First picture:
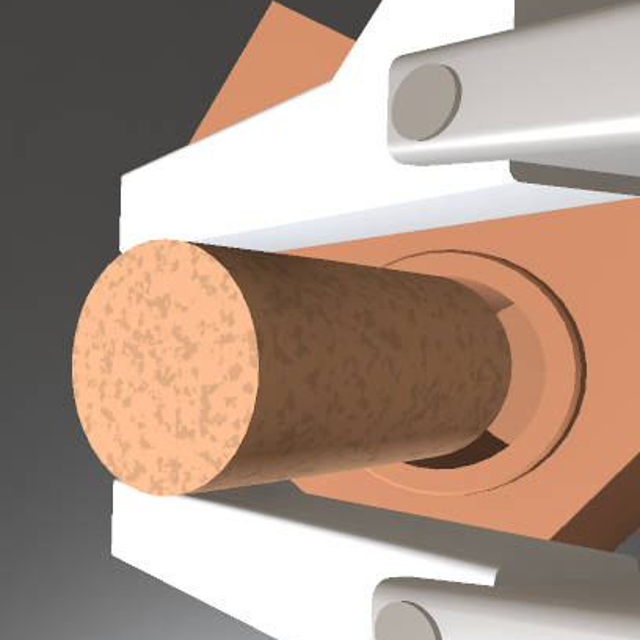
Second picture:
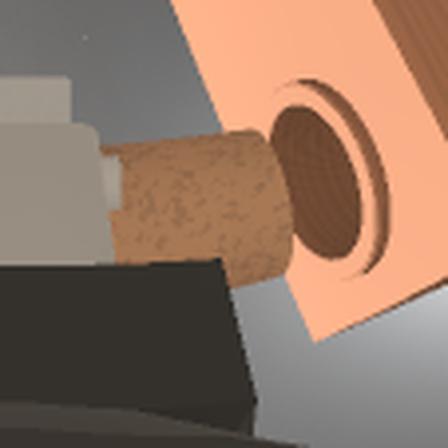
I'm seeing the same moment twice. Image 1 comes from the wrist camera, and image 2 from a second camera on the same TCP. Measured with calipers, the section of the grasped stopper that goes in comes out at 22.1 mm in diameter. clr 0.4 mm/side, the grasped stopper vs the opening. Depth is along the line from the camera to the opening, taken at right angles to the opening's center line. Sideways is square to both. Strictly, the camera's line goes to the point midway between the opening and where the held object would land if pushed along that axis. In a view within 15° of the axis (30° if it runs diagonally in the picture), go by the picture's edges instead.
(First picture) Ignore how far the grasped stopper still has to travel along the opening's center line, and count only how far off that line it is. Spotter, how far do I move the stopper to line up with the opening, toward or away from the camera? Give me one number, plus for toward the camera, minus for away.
-1.5 mm

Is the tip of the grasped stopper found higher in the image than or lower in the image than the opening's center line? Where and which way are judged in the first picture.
Higher

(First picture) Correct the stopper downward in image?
Yes

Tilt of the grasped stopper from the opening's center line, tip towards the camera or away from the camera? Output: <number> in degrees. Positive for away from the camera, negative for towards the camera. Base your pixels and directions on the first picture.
-10

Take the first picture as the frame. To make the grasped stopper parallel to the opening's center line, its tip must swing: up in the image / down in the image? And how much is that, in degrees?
Down, 1°
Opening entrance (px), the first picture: [432, 372]
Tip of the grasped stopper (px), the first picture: [415, 366]
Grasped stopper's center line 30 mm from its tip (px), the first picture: [223, 367]
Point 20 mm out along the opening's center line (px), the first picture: [350, 370]
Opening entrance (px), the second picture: [312, 183]
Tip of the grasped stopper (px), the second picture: [263, 203]
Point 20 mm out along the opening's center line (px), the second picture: [174, 224]
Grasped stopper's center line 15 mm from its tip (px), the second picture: [147, 224]
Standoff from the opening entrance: 8.3 mm
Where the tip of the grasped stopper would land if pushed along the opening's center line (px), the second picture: [318, 185]
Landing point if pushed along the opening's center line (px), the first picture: [446, 367]

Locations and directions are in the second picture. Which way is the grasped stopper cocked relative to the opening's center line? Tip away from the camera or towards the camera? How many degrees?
Towards, 8°

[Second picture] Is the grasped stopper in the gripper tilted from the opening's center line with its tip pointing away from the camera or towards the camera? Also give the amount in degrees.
Towards, 8°
